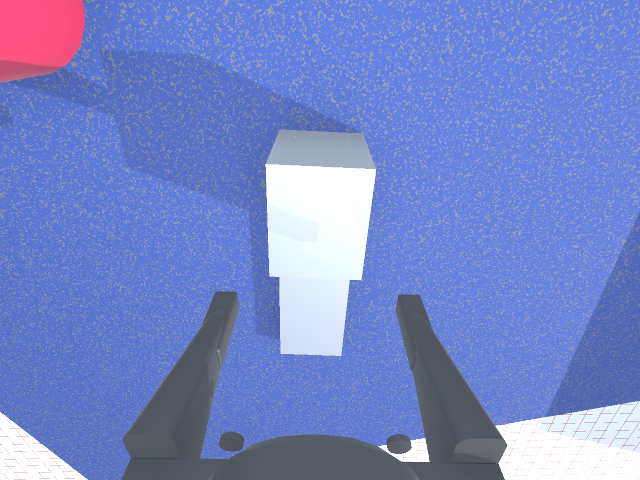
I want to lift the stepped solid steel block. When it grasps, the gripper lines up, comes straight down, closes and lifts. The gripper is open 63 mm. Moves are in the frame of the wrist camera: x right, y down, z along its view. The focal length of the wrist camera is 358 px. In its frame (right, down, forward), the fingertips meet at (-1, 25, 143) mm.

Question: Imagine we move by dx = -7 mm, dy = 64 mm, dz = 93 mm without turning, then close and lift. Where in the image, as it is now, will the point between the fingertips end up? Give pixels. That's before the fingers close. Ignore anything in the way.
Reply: (308, 375)

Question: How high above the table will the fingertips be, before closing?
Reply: 35 mm

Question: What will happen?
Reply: The fingers miss it, and close on air.

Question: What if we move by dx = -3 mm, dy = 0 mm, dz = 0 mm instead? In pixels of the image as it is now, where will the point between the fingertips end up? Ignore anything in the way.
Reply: (310, 301)

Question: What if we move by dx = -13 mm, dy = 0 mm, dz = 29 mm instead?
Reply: (290, 291)
